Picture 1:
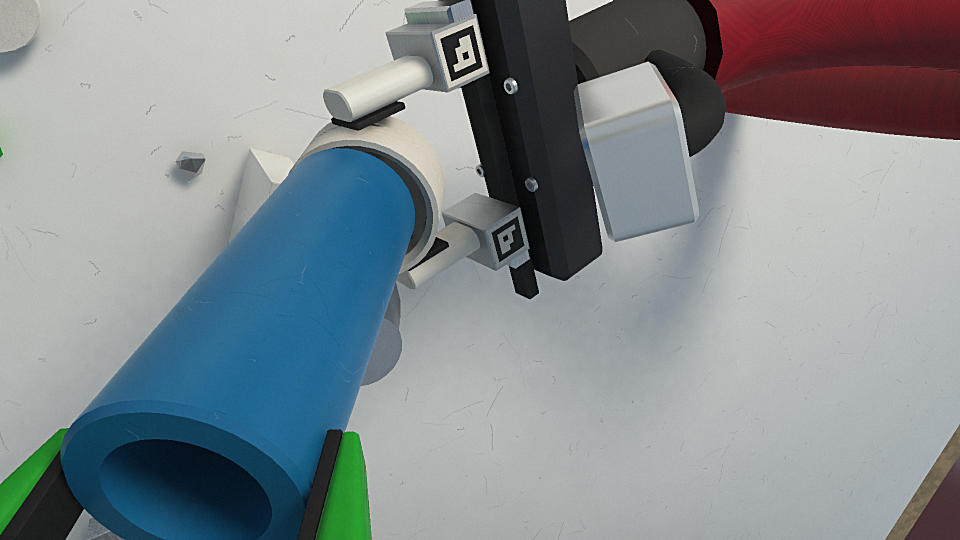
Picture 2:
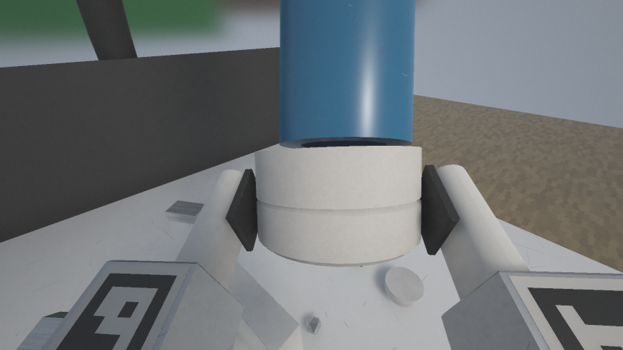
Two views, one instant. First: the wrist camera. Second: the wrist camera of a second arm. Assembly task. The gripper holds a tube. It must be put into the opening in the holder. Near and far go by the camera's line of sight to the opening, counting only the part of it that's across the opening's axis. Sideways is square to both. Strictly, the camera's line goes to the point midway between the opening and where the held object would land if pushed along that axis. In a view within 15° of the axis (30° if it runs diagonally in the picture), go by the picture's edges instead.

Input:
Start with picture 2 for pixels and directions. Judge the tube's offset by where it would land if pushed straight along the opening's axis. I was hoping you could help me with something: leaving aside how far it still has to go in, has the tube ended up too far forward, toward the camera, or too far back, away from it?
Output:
back
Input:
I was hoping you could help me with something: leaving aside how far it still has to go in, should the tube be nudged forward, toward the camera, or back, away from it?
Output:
forward
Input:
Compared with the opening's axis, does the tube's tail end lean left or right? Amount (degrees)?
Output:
2 degrees right
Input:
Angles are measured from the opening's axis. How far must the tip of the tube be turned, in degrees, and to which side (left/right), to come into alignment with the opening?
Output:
2 degrees, right
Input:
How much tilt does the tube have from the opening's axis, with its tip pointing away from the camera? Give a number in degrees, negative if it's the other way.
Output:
-2
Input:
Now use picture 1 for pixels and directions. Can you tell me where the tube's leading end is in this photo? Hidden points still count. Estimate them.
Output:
(349, 211)
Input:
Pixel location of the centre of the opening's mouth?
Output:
(360, 214)
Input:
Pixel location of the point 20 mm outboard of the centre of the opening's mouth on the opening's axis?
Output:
(345, 250)
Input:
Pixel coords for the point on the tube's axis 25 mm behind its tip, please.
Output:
(324, 256)
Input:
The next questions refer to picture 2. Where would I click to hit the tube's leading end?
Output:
(342, 145)
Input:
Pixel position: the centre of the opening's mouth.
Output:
(334, 151)
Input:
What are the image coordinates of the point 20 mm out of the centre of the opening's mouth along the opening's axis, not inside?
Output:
(333, 81)
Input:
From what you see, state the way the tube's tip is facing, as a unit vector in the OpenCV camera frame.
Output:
[-0.01, 1.00, 0.03]
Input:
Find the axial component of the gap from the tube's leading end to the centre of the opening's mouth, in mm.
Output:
2
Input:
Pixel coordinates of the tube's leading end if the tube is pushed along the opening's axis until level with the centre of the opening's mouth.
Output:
(343, 151)
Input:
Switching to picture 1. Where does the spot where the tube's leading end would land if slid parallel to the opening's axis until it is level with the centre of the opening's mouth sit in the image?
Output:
(350, 208)
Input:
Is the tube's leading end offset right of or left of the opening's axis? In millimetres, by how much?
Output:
3 mm left
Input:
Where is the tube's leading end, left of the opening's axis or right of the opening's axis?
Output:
Left
